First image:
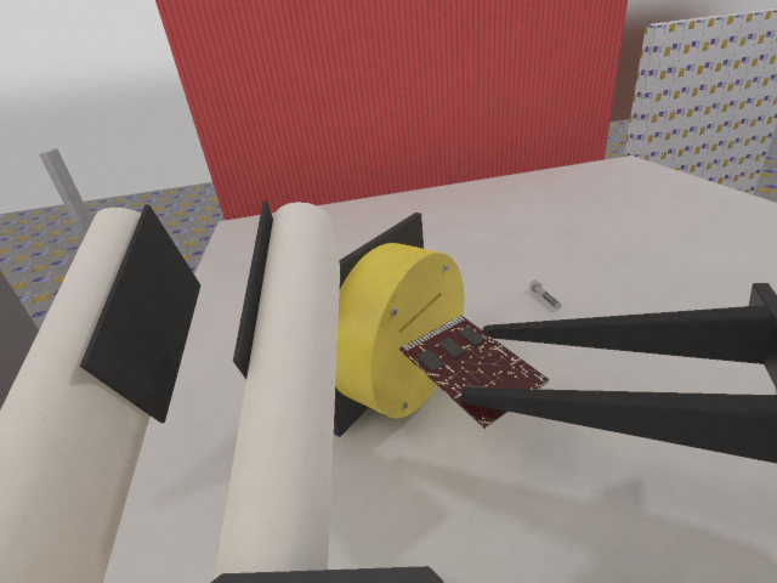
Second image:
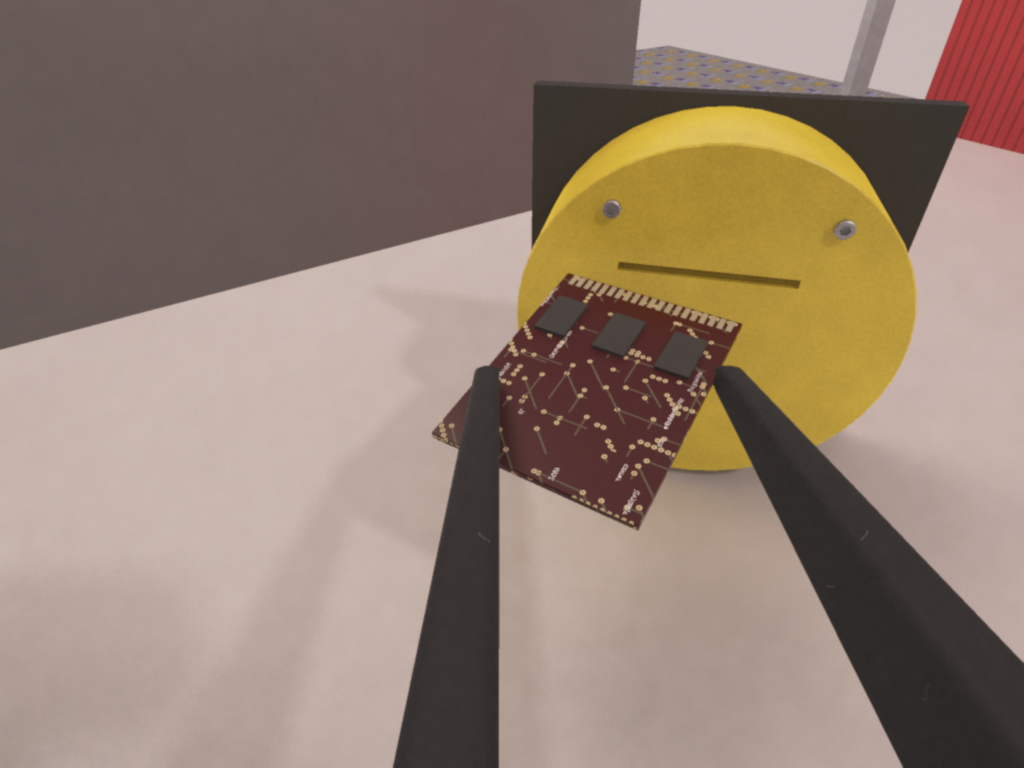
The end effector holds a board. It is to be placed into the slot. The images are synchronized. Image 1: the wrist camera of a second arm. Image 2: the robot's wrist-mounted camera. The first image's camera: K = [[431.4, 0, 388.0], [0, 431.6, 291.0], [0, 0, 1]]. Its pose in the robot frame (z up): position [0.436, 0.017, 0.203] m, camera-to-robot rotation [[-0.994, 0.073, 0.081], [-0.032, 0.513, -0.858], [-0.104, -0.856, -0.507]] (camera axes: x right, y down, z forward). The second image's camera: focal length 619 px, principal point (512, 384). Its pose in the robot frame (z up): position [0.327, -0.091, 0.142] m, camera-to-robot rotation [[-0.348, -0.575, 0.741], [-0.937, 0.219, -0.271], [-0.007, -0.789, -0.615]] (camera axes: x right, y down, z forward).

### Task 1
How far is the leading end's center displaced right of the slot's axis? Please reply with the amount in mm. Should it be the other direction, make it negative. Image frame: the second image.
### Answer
-12.5
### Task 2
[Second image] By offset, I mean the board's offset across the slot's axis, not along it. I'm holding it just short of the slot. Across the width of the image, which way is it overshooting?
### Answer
To the left.
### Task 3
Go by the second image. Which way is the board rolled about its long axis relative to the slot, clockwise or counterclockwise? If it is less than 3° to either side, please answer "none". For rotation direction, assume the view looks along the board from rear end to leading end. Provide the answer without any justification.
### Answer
none
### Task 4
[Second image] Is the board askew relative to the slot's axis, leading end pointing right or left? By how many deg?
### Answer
18° right
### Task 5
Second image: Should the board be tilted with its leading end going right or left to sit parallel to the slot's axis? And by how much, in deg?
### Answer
18° left
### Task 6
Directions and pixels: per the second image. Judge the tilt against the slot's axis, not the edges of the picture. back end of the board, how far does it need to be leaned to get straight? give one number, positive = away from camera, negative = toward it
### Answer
-7°
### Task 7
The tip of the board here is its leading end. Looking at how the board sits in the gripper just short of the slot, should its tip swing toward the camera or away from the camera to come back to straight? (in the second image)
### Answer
Its tip should swing 7° away from the camera.
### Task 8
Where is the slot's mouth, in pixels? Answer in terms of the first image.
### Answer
(421, 312)
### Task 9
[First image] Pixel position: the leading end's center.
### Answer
(431, 331)
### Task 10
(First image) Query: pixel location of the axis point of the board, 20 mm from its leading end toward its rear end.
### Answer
(458, 353)
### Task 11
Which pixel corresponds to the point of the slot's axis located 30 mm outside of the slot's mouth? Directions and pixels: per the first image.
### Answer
(470, 326)
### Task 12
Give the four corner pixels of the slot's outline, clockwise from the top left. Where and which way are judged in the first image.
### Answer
(398, 330), (440, 292), (441, 295), (399, 334)
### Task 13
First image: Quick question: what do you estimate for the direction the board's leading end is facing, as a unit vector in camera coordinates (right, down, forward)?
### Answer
[-0.60, -0.48, 0.64]
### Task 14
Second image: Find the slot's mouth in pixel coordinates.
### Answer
(706, 275)
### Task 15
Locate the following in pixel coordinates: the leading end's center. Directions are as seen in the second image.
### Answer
(650, 299)
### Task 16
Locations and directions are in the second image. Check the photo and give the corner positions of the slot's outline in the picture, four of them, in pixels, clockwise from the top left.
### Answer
(618, 261), (801, 280), (798, 289), (617, 269)
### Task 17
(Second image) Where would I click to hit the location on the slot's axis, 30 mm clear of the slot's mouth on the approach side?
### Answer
(706, 341)
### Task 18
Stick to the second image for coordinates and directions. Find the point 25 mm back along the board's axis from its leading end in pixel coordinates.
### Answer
(604, 366)
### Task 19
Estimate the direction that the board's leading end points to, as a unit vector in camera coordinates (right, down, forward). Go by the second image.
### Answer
[0.51, -0.64, 0.57]
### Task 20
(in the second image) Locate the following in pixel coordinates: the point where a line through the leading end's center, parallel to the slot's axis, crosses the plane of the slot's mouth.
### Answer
(654, 271)
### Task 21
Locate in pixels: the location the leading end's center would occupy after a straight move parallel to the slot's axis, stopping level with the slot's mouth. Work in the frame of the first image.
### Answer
(408, 324)
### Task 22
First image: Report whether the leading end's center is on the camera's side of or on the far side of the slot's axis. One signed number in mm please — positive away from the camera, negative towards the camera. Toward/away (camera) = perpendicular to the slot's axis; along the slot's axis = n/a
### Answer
-9.3
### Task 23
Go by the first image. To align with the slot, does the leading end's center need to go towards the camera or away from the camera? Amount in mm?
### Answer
9.3 mm away
